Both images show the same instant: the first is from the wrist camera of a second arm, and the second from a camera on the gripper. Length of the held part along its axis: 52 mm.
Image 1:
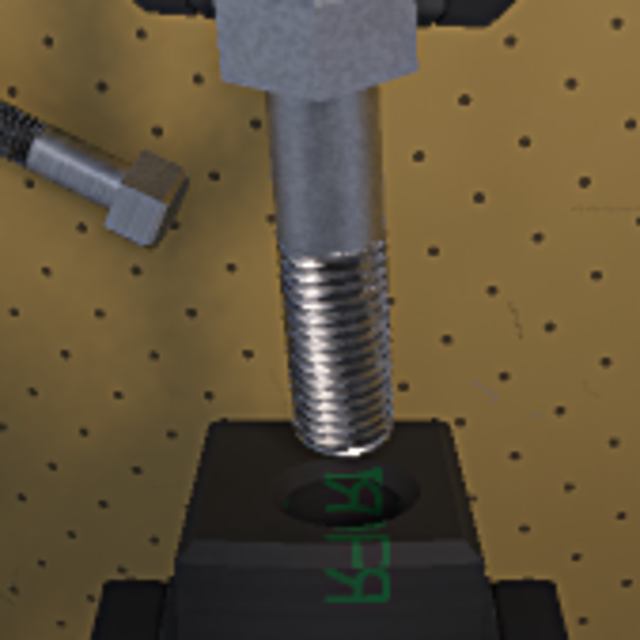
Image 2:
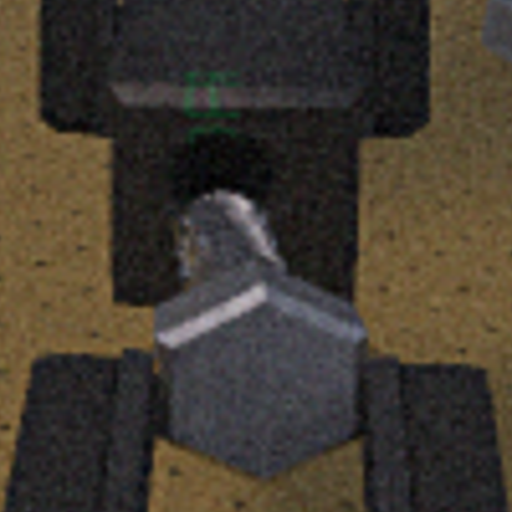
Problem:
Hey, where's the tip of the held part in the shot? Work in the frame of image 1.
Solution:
[344, 426]

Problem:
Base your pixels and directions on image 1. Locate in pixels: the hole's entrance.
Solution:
[344, 490]

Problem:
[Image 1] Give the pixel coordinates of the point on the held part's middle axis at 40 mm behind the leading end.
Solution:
[321, 85]

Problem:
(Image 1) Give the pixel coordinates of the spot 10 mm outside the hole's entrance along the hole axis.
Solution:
[344, 407]

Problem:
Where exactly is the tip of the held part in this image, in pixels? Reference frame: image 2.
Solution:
[221, 232]

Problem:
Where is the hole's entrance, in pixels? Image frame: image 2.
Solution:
[222, 186]

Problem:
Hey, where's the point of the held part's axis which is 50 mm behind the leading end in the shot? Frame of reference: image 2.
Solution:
[262, 385]

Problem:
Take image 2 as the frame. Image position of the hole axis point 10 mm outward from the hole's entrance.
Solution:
[222, 229]

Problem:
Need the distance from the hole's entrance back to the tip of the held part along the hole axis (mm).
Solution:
6.6 mm

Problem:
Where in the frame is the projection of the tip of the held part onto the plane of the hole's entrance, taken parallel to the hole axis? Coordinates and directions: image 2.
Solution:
[221, 203]

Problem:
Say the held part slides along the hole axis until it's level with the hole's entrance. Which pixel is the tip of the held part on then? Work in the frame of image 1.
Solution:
[344, 480]

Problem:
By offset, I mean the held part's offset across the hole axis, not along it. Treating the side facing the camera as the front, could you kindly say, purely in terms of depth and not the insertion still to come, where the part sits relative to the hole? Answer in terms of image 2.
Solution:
Behind it

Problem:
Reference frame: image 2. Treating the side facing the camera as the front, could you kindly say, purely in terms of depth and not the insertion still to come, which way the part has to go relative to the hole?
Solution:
Toward the front

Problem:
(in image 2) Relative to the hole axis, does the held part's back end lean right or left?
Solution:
right

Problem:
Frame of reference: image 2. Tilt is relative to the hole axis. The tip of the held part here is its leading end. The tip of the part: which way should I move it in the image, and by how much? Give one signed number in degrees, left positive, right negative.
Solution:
-3°

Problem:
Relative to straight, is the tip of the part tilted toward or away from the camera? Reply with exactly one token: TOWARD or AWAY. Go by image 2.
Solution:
AWAY
